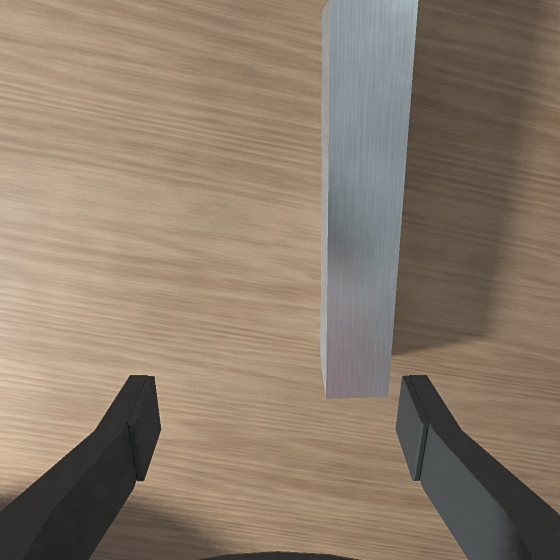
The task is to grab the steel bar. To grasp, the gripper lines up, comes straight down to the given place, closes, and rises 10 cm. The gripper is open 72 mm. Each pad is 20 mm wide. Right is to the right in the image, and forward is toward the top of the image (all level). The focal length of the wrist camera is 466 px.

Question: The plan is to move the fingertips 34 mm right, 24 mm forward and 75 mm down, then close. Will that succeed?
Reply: Yes.

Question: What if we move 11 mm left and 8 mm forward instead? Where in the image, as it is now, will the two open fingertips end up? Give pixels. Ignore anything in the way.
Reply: (116, 380) and (362, 380)

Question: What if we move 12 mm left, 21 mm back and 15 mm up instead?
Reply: (111, 496) and (360, 495)

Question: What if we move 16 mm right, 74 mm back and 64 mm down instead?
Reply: (238, 440) and (384, 440)
